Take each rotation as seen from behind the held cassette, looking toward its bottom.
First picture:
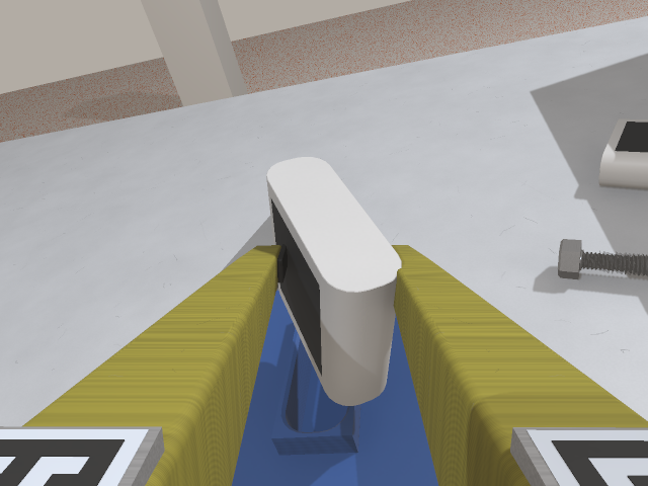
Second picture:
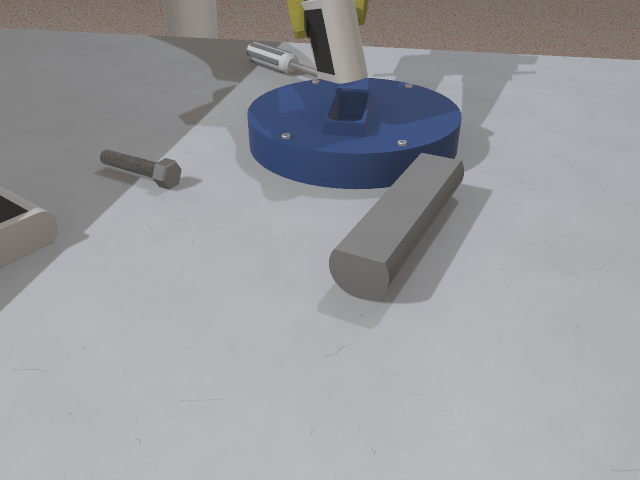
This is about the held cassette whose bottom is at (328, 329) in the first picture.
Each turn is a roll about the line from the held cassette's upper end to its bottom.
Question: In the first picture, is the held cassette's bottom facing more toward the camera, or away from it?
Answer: away

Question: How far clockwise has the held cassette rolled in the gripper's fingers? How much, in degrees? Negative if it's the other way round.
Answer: -22.8
